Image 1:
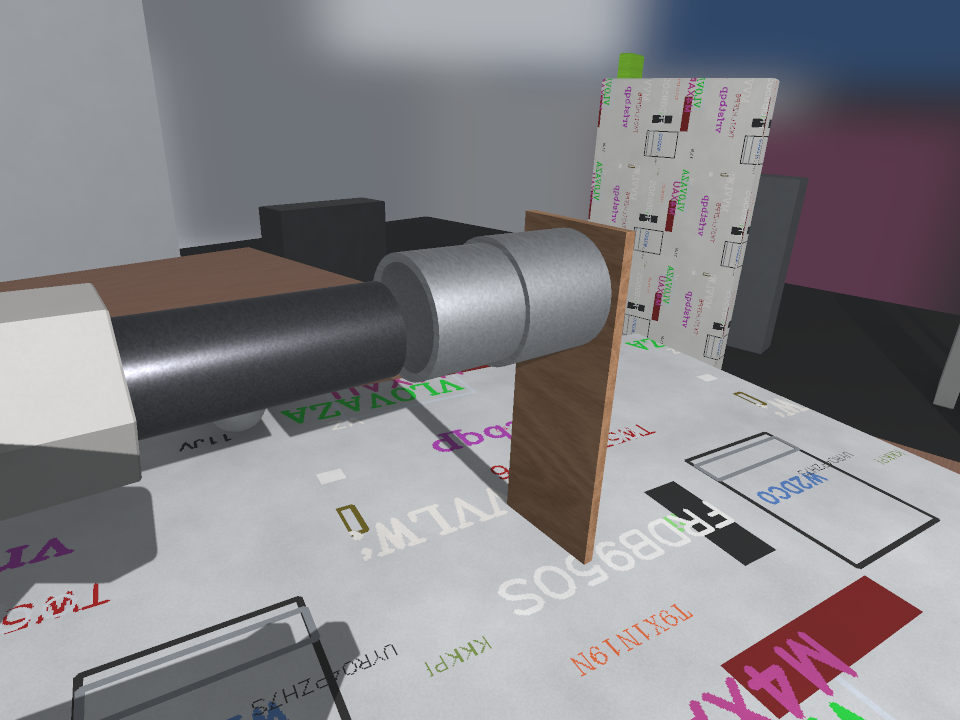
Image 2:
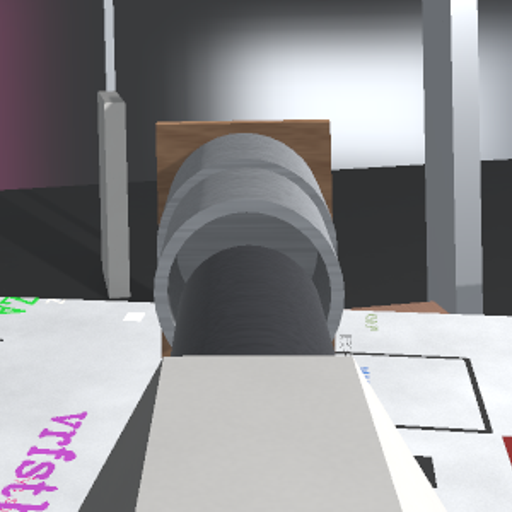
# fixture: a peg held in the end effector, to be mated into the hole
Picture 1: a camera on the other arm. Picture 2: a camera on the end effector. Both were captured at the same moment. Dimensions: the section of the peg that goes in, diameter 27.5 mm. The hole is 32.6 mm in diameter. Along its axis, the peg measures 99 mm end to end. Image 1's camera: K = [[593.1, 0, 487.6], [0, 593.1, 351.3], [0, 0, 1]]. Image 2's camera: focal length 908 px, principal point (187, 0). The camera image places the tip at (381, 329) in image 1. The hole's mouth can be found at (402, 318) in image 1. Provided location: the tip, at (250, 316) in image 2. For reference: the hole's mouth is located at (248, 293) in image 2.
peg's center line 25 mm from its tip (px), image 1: (294, 346)
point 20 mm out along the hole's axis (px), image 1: (337, 330)
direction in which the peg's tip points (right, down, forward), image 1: [0.79, -0.19, 0.59]
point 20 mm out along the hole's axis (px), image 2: (250, 332)
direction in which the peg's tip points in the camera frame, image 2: [0.05, -0.02, 1.00]
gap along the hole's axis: 7.0 mm
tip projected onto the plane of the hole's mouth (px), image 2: (249, 303)
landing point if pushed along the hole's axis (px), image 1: (403, 325)
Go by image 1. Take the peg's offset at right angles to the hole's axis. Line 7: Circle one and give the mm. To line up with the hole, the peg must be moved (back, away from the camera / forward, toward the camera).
Forward, toward the camera, 0.7 mm
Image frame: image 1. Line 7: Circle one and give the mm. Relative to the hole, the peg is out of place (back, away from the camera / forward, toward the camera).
Back, away from the camera, 0.7 mm
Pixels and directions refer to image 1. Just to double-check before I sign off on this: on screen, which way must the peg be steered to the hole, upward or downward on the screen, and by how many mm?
Upward, 1.9 mm
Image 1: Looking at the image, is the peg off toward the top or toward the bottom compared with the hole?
It's off toward the bottom of the image.
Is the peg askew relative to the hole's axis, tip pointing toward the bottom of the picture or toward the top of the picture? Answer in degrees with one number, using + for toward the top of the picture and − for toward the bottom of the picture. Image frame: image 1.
-0.1
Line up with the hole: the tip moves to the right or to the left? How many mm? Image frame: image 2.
0.0 mm
